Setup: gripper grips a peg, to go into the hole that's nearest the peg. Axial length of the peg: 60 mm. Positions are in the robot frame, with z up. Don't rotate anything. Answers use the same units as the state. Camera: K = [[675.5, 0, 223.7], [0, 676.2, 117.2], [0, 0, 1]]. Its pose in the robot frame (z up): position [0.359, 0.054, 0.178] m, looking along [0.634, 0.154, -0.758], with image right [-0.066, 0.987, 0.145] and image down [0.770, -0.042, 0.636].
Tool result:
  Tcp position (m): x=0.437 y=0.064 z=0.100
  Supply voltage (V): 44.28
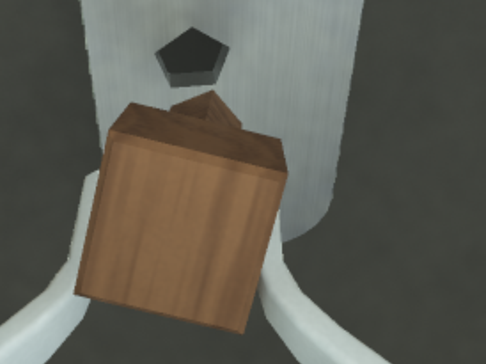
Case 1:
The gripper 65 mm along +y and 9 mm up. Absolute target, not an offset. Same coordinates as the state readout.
x=0.437 y=0.129 z=0.109
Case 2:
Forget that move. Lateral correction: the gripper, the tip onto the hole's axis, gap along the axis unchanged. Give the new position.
x=0.432 y=0.063 z=0.100
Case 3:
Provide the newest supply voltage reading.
44.28 V
